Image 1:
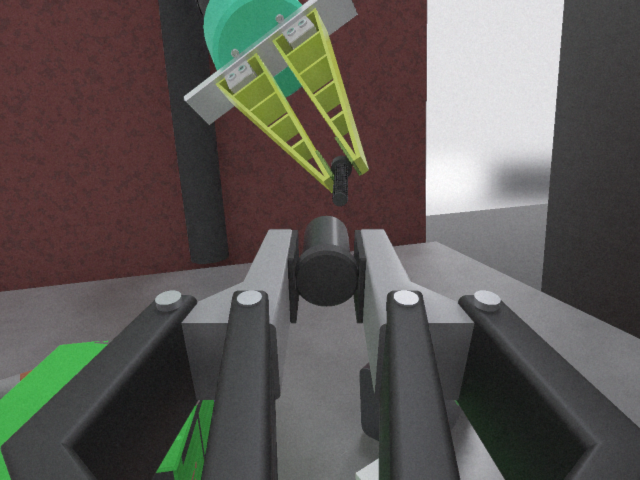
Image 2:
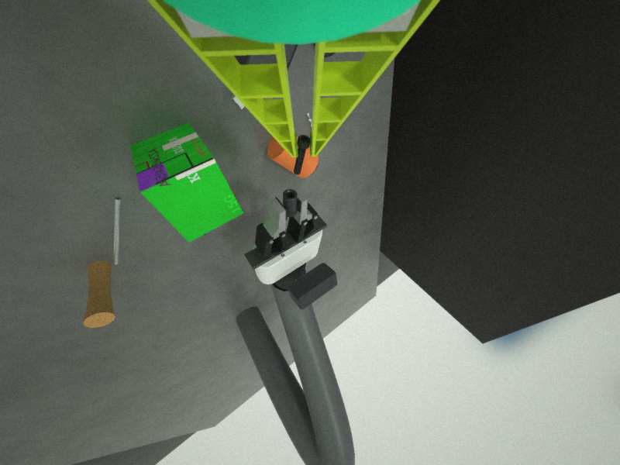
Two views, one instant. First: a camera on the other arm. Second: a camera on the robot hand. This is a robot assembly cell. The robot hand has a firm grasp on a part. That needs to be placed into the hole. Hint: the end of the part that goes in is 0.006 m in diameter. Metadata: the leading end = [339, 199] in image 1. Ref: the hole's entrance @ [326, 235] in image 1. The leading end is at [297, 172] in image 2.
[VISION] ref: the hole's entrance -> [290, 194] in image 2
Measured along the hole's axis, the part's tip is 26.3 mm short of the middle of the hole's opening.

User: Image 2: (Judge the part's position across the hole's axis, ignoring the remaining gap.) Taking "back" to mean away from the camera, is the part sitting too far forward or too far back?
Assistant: too far back

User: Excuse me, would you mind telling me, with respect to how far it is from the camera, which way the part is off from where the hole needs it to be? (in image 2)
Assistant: Too far from the camera

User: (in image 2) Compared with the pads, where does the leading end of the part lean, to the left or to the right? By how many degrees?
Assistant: Left, 12 degrees

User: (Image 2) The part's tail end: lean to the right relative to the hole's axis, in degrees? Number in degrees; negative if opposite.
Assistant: 7

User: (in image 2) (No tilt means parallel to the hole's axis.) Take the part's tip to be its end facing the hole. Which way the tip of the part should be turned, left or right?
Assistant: It should be turned to the right.

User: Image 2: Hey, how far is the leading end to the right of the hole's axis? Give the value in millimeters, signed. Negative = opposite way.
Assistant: 5.5

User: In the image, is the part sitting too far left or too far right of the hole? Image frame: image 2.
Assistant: Right

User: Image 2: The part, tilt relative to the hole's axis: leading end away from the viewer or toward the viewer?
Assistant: Away

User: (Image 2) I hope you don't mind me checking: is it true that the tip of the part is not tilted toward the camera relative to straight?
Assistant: Yes

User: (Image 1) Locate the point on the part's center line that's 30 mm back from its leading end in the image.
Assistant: [341, 168]

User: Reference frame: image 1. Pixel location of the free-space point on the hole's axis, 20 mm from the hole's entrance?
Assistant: [325, 211]

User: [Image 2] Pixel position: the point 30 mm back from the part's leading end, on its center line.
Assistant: [303, 143]

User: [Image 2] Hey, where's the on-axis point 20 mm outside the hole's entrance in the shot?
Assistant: [290, 178]

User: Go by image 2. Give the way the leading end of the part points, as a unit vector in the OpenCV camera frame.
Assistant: [-0.20, 0.47, 0.86]

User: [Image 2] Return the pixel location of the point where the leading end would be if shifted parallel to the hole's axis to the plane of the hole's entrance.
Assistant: [295, 193]

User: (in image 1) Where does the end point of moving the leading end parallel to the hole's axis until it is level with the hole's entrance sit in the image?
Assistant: [343, 229]

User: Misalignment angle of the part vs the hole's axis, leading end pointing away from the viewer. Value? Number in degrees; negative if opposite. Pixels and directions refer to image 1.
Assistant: 7
